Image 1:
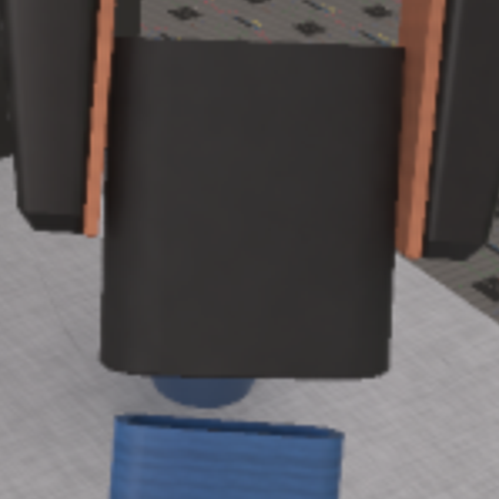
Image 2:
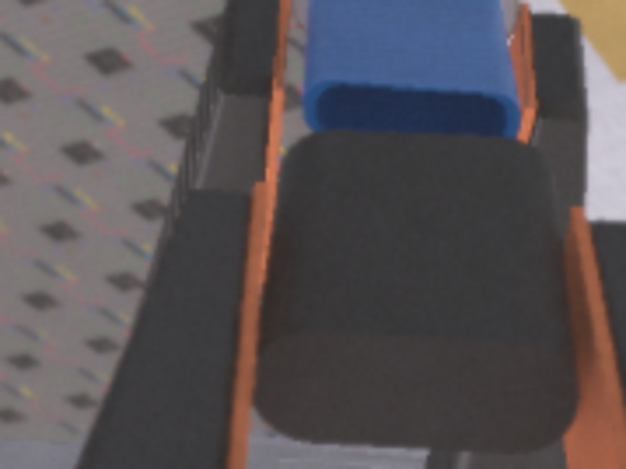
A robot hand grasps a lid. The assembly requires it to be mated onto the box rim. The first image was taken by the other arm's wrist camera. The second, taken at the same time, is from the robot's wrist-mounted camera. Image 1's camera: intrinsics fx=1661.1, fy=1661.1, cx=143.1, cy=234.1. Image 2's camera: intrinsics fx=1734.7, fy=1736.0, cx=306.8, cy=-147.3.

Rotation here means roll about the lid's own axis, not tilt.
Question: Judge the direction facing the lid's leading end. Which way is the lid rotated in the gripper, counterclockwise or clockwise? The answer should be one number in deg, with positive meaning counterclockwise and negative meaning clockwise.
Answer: -4
